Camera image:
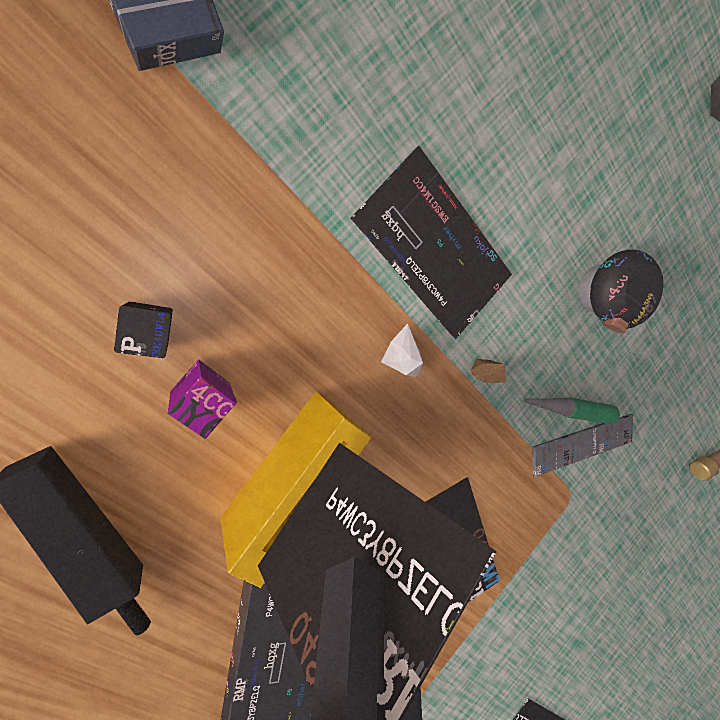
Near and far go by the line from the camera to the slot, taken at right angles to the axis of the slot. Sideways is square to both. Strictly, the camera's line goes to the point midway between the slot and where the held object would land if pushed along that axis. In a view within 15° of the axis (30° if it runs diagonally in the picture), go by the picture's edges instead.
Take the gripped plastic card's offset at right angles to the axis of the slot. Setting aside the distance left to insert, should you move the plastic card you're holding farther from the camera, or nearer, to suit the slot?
Farther
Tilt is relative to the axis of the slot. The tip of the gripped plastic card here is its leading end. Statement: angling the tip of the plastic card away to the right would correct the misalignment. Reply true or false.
true
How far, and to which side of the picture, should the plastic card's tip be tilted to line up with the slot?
6° to the right
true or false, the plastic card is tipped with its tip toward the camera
false
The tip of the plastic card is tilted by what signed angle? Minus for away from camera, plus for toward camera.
-2°
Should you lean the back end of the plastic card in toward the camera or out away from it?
away
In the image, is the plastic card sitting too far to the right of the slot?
No
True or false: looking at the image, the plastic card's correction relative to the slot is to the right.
True
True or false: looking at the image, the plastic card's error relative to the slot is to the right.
False
